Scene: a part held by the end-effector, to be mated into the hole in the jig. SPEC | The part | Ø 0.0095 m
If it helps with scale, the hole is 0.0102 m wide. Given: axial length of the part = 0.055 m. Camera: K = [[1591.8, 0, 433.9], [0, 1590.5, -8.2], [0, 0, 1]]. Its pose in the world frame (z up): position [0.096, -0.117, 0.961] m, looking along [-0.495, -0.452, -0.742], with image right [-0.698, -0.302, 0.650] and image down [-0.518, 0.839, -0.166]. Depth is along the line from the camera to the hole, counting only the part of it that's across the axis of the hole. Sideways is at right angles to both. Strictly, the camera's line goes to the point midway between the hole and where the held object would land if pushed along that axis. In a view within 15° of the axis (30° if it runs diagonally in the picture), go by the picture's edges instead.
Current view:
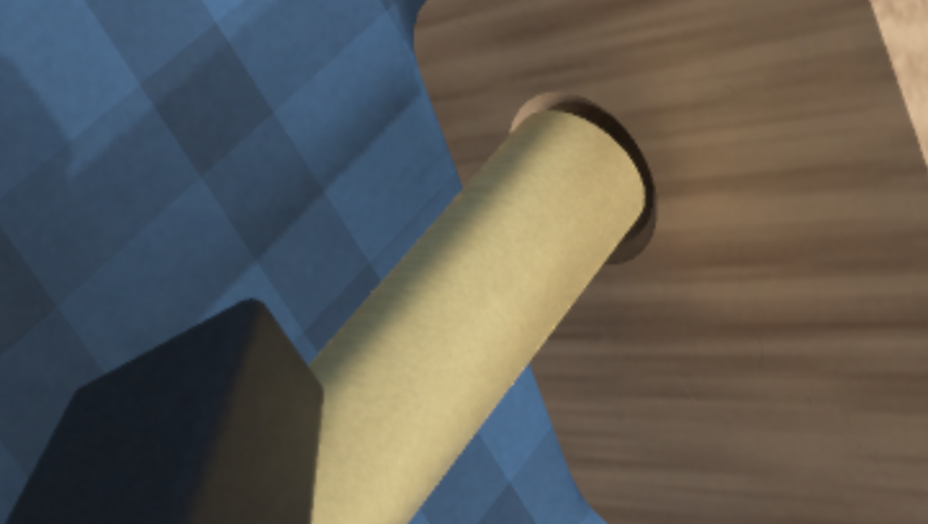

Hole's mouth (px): (580, 179)
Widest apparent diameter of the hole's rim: 156 px
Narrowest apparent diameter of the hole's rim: 105 px
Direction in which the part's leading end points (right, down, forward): [0.56, -0.55, 0.62]
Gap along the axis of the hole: 2.9 mm
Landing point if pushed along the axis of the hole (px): (605, 153)
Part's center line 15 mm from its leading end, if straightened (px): (416, 274)
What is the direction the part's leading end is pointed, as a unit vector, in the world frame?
[-0.41, -0.91, -0.01]
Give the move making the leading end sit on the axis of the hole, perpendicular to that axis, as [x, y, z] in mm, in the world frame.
[-1.2, 1.0, -3.1]
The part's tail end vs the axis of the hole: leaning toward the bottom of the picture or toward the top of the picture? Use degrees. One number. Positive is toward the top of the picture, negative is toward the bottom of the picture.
-14
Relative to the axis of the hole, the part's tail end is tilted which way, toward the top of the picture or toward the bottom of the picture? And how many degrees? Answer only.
14° down
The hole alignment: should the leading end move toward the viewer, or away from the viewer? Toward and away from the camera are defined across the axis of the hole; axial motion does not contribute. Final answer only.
Away
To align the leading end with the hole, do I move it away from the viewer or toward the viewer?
Away
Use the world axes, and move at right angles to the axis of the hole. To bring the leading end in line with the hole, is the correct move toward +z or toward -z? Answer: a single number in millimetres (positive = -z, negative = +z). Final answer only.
3.1
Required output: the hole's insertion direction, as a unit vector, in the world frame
[-0.64, -0.77, 0.00]
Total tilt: 15°
